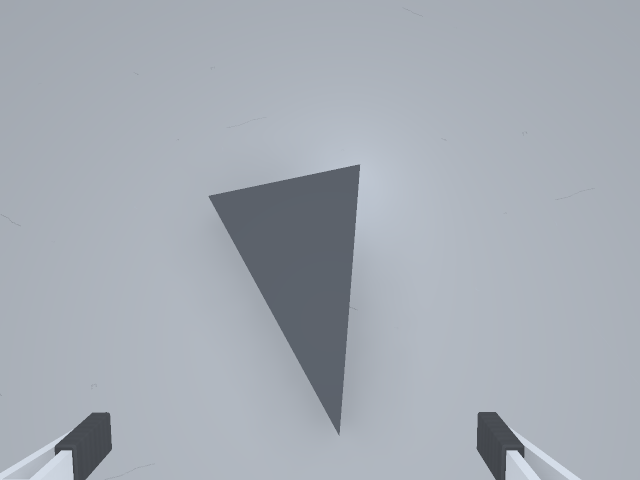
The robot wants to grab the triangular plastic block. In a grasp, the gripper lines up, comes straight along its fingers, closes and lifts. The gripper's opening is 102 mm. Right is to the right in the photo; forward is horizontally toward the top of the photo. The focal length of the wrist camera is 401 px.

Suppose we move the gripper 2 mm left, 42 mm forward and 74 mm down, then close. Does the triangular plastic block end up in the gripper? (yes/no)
yes

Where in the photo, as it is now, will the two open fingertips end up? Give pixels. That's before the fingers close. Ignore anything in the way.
(197, 306) and (407, 305)

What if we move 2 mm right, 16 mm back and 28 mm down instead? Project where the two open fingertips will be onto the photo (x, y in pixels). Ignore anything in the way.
(154, 465) and (457, 465)

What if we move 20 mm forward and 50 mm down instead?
(180, 354) and (427, 353)
